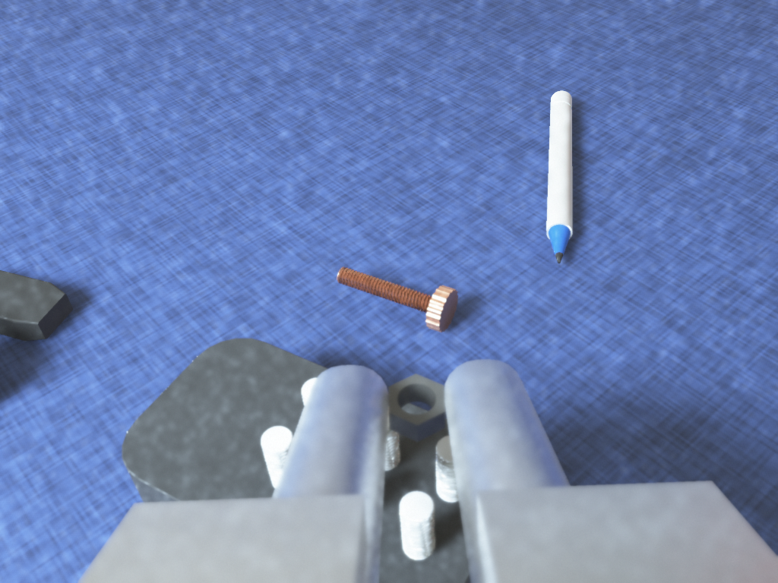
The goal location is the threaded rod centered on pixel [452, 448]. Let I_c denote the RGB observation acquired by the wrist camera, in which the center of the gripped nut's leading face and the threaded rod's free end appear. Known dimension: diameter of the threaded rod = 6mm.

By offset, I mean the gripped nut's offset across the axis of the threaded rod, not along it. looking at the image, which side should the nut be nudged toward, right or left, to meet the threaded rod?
right

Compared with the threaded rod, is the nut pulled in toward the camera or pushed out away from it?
Pushed out

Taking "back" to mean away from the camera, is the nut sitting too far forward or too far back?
too far back

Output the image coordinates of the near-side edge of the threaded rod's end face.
(452, 461)

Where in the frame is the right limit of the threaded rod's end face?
(468, 448)

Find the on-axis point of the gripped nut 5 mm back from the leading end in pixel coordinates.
(416, 399)

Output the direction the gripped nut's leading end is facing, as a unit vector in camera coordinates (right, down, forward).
[0.03, 0.71, 0.70]

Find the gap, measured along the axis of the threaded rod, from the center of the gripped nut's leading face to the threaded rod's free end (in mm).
6.8 mm

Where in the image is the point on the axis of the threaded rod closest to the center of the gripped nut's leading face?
(452, 425)

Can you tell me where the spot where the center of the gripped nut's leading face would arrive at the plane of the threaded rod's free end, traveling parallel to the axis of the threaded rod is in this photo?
(417, 439)
